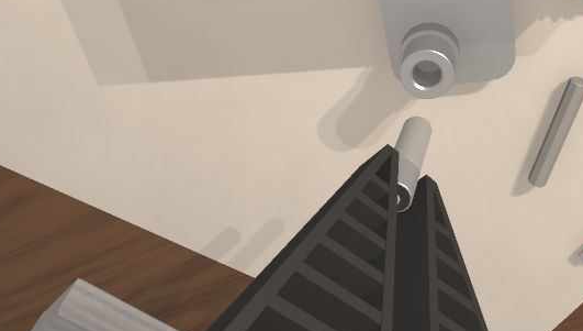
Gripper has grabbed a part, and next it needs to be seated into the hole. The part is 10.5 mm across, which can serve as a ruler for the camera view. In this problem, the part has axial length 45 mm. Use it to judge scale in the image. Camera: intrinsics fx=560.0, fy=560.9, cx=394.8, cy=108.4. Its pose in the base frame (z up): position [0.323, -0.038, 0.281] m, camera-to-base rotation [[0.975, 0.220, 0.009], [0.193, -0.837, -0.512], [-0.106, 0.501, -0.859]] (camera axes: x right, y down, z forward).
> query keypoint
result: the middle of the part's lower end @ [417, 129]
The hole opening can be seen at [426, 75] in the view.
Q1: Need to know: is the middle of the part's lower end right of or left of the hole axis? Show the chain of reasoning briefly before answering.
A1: Leading end at [417, 129], hole at [426, 75]
Gap along the axis ≈ 42.4 mm
Pushed straight in, it lands at [424, 75]
Its miss has a component of 2.1 px left
Scale that way ≈ 2.37 px/mm
Offset = 2.1 / 2.37 = 0.9 mm
Answer: left

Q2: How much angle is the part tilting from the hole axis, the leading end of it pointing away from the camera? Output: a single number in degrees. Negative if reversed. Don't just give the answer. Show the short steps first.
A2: If it were straight, the part would be seen about 32° from end-on
It's seen about 28° from end-on
Its rear end leans 32 - 28 = 4° towards the camera, so its leading end points away from the camera
Answer: 4

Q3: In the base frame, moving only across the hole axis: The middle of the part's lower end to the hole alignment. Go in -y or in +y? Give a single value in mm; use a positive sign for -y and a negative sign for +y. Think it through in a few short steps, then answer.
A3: Move right ≈ 0.9 mm, along [0.99, 0.11, 0.00]
Move away from the camera ≈ -0.1 mm, along [0.11, -0.99, 0.00]
y: 0.9 × 0.11 + -0.1 × -0.99 = 0.2 mm
Answer: -0.2

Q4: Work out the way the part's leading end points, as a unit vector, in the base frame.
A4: [0.10, -0.07, -0.99]

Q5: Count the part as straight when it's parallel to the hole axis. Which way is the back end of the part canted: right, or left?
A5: It's canted left.

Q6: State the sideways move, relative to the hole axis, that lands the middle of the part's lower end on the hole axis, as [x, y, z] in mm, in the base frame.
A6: [0.9, 0.2, 0.0]

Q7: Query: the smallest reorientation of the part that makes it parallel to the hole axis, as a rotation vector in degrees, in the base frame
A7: [4, 6, 0]

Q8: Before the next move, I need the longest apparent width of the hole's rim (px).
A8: 29

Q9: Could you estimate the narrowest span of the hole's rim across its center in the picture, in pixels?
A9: 26

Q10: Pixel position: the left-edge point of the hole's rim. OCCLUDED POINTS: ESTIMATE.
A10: [412, 73]

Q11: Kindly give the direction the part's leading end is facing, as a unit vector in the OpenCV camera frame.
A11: [0.19, -0.42, 0.89]

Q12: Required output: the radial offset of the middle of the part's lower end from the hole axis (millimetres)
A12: 0.9
